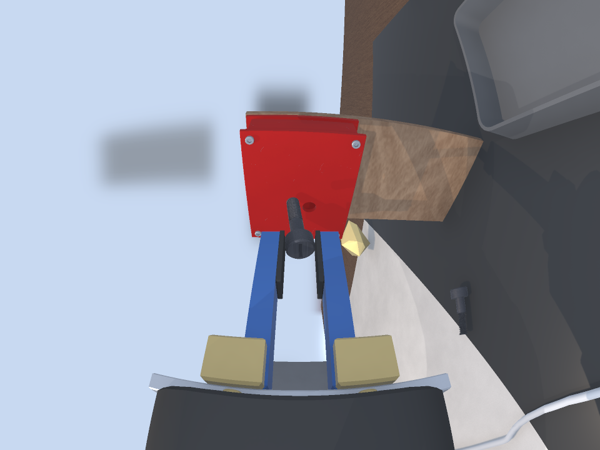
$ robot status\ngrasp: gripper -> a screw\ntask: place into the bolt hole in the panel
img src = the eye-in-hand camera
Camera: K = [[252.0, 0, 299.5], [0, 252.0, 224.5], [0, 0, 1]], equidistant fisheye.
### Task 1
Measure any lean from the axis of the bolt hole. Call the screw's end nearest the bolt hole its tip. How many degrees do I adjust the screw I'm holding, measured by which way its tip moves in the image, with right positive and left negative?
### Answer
7°

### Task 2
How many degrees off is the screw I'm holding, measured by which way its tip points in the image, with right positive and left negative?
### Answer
-7°

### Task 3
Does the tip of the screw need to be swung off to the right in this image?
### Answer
Yes.

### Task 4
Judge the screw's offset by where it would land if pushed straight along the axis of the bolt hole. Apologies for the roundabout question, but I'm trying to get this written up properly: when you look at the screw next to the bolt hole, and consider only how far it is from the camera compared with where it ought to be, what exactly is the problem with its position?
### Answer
It's too close to the camera

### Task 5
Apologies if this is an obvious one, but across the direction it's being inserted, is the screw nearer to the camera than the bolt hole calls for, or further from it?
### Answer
nearer

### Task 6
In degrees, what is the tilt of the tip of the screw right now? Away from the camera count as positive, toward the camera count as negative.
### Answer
+3°

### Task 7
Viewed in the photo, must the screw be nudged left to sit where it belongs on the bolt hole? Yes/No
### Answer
No

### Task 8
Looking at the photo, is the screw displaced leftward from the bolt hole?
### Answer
Yes
